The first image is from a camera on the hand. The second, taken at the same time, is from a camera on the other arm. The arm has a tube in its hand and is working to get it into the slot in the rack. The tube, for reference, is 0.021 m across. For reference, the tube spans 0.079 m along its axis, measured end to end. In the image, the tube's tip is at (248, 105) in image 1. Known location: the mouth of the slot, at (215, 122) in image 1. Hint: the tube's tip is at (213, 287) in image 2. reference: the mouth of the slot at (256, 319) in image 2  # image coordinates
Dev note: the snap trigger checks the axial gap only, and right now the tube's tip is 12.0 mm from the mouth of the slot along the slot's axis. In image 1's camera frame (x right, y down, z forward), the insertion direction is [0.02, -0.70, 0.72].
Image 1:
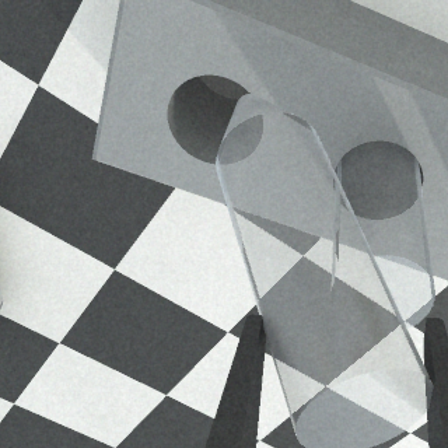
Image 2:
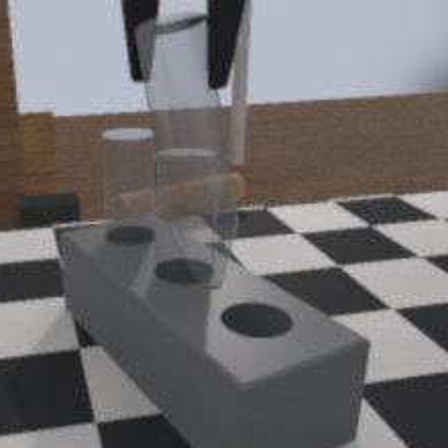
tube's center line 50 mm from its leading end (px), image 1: (312, 273)
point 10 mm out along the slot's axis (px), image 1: (209, 143)
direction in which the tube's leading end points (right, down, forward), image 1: [-0.28, -0.76, 0.58]
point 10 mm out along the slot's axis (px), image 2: (258, 290)
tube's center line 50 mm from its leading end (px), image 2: (186, 122)
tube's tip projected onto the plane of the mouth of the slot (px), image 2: (211, 322)
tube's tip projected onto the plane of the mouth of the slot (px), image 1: (254, 80)
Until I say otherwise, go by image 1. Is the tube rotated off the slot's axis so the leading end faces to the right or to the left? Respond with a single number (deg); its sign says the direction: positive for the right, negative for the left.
-20
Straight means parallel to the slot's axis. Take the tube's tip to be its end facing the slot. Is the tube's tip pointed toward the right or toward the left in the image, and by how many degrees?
Toward the left, 20°
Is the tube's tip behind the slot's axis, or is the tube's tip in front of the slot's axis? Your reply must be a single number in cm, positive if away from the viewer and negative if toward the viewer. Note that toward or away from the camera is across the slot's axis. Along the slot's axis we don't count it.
-1.27
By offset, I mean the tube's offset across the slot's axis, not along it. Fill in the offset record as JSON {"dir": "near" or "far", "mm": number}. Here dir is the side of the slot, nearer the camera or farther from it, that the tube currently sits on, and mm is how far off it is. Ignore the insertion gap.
{"dir": "near", "mm": 12.7}
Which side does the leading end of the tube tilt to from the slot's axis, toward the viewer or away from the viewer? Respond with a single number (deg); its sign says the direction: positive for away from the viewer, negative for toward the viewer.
-2
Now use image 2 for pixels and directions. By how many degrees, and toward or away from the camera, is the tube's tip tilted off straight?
16 degrees, toward the camera.
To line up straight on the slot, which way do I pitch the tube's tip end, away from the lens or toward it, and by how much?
Away from the lens, 16°
